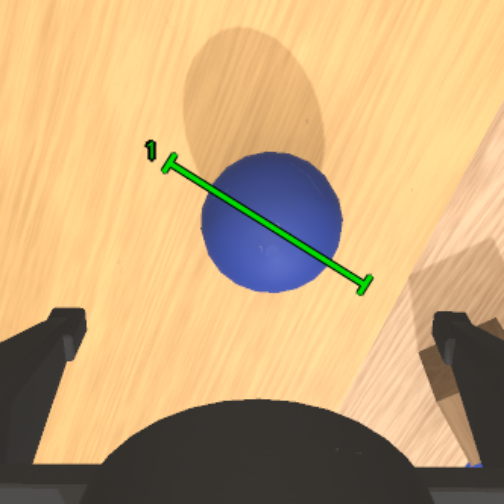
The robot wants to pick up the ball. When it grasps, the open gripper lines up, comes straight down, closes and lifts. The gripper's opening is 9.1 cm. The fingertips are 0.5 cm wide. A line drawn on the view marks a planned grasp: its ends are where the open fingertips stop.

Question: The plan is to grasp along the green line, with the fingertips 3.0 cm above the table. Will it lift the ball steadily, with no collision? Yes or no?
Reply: Yes
